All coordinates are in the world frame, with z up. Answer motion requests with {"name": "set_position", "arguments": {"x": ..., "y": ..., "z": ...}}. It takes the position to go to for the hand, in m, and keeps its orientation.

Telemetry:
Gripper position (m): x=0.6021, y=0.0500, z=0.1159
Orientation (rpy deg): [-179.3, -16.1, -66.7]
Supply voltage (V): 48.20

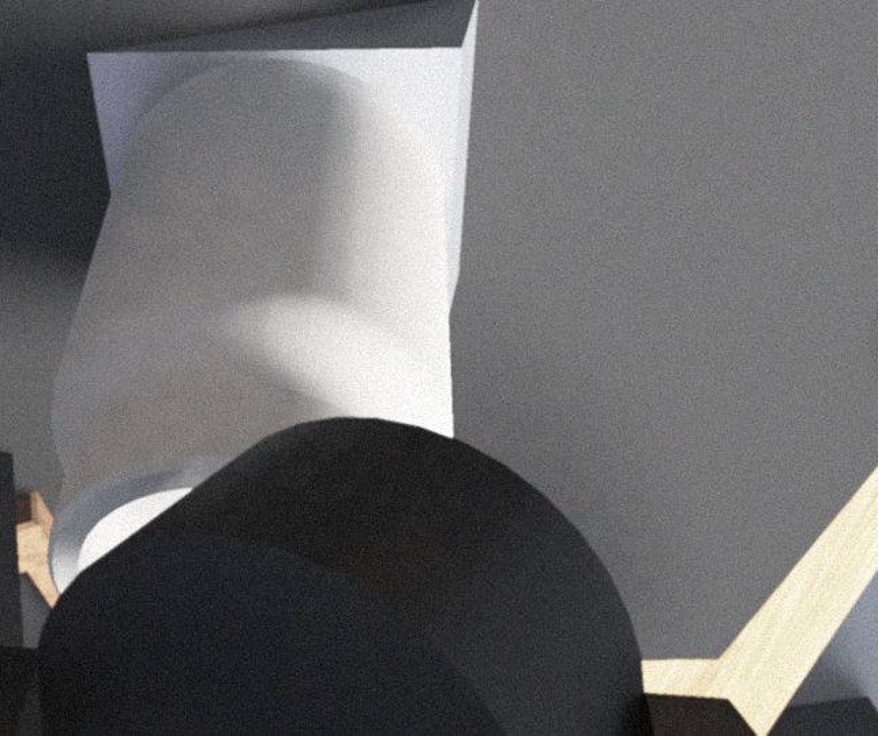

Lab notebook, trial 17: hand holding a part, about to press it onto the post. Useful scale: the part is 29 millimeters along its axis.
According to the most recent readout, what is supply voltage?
48.20 V
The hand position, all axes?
x=0.6021, y=0.0500, z=0.1159
